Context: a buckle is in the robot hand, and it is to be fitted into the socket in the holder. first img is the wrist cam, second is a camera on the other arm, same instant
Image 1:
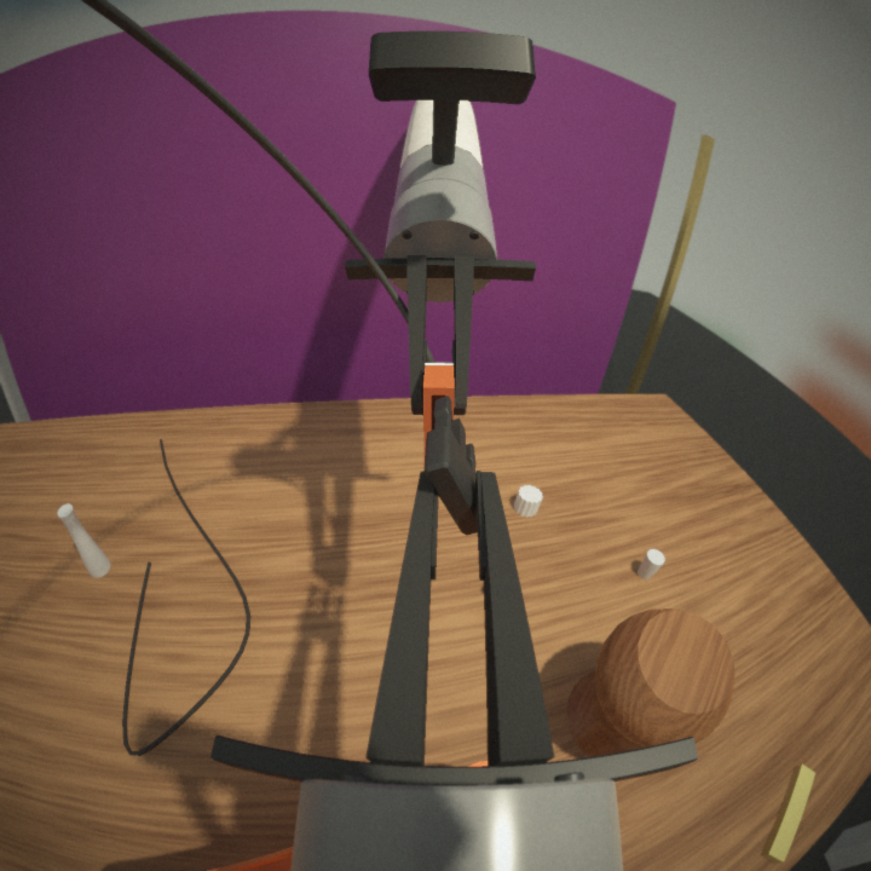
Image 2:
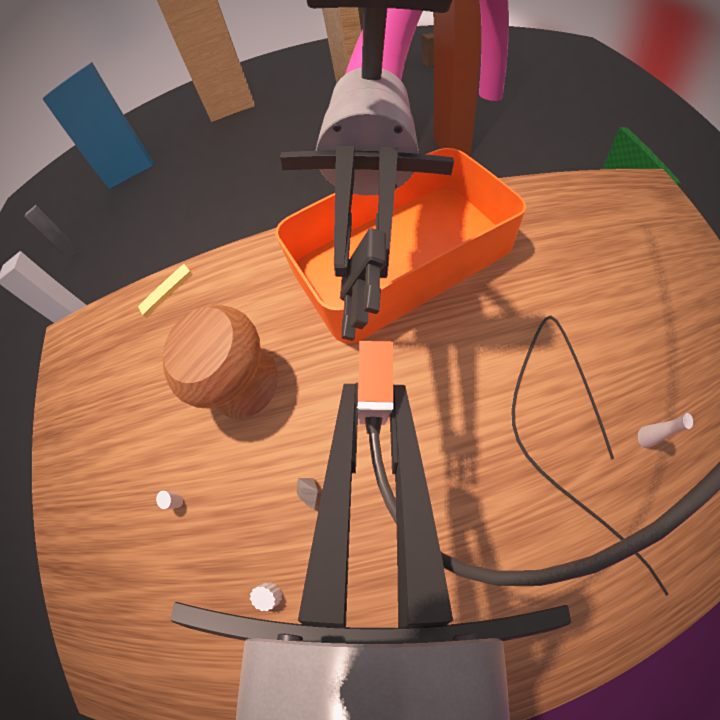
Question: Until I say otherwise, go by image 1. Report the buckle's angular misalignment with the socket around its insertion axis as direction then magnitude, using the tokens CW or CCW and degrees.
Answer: CCW 23
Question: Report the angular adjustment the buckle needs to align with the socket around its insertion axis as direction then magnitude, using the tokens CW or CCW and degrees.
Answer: CW 23
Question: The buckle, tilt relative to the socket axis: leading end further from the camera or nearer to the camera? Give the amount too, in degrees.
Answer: nearer, 7°
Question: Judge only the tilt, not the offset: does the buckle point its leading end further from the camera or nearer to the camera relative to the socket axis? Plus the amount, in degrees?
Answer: nearer, 7°
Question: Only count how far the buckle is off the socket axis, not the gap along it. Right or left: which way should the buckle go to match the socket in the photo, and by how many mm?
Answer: Left, 7 mm
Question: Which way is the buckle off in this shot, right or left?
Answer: It's off to the right.
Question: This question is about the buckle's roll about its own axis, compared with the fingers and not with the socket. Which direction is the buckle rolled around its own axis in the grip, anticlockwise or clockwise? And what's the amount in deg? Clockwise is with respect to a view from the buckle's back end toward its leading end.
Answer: anticlockwise, 23°
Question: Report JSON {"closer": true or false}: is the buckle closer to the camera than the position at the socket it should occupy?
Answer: {"closer": true}
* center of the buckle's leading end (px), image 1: [455, 425]
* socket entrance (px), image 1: [438, 428]
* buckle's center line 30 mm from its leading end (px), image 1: [456, 484]
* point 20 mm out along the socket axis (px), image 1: [437, 458]
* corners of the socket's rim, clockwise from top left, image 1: [430, 394], [446, 394], [445, 459], [431, 459]
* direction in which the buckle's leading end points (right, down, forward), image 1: [0.02, -0.63, 0.77]
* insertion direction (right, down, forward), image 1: [0.01, -0.54, 0.84]
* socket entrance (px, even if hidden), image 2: [374, 357]
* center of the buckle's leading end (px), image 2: [359, 325]
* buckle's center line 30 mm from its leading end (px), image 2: [362, 265]
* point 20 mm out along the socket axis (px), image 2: [375, 312]
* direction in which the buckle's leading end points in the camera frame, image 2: [-0.04, 0.90, -0.43]
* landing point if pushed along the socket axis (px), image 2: [358, 350]
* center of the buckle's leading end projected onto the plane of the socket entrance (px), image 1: [455, 411]
